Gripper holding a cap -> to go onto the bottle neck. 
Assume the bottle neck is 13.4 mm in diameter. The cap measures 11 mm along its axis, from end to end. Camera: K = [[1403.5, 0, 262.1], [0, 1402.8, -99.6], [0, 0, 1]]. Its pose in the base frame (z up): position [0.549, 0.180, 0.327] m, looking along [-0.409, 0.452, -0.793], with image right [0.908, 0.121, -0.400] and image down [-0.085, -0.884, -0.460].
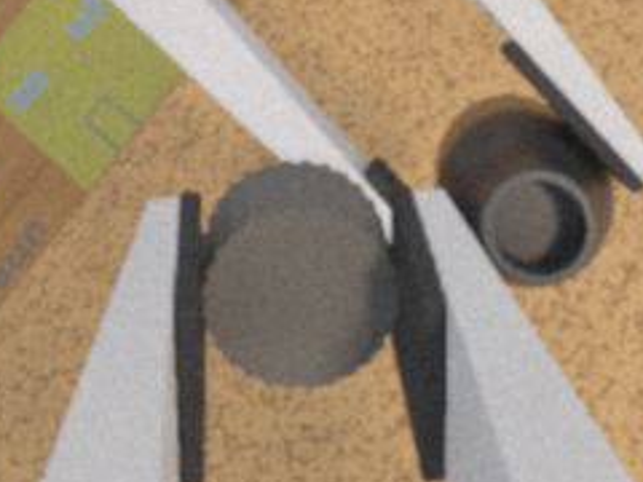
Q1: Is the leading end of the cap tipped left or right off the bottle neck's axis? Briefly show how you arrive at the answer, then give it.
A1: Leading end at [294, 245]
10 mm back along its center line: [300, 293]
If it were straight, that would be at [283, 261]
The difference has a component of 15.6 px right
At about 10.54 px/mm, that's 15.6 / 10.54 = 1.5 mm
Its rear end leans asin(1.5 / 10) = 9° that way, so its leading end points left
Answer: Left
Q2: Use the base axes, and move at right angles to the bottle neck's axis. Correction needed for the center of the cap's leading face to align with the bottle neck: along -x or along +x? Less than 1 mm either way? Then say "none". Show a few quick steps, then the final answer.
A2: Move right ≈ 26.0 mm, along [0.95, 0.07, -0.29]
Move down in the image ≈ 1.0 mm, along [-0.05, -0.92, -0.39]
x: 26.0 × 0.95 + 1.0 × -0.05 = 24.6 mm
Answer: +x
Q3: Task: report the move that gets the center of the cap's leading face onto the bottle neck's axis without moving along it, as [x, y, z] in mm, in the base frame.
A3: [24.7, 1.0, -8.0]
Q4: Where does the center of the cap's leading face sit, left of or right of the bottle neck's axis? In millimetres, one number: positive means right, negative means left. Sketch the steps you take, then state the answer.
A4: Leading end at [294, 245], bottle neck at [539, 227]
Gap along the axis ≈ 23.4 mm
Pushed straight on, it lands at [315, 214]
Its miss has a component of 224.3 px left
Scale that way ≈ 8.62 px/mm
Offset = 224.3 / 8.62 = 26.0 mm
Answer: -26.0
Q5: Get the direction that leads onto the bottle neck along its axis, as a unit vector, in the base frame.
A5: [-0.30, 0.38, -0.87]
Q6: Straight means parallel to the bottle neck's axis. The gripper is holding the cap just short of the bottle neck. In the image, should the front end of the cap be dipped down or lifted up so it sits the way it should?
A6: down
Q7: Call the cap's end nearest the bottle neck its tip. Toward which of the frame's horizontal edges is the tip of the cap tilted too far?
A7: Toward the top edge
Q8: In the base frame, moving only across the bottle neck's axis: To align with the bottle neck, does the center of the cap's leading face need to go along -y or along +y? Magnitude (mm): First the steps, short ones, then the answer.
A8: Move right ≈ 26.0 mm, along [0.95, 0.07, -0.29]
Move down in the image ≈ 1.0 mm, along [-0.05, -0.92, -0.39]
y: 26.0 × 0.07 + 1.0 × -0.92 = 0.9 mm
Answer: +y, 0.9 mm
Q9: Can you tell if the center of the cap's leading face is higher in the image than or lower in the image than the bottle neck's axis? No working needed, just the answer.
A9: Higher
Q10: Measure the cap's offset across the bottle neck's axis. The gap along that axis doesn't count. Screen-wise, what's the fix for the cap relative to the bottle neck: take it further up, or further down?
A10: Take it further down on the screen.
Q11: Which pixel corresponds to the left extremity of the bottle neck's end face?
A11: [481, 226]
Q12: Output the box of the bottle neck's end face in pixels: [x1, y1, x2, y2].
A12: [481, 169, 598, 286]
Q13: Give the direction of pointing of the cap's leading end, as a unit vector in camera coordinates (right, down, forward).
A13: [-0.03, -0.22, 0.98]
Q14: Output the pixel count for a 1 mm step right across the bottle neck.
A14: 8.8
